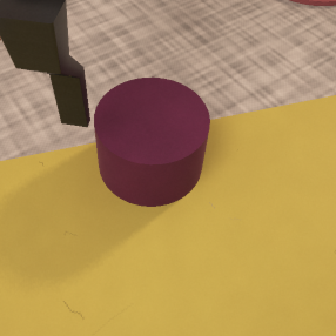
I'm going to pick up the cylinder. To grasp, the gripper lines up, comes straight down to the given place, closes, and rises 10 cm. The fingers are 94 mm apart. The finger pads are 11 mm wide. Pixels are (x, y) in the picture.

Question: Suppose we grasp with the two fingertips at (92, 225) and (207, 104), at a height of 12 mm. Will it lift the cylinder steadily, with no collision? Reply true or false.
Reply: true
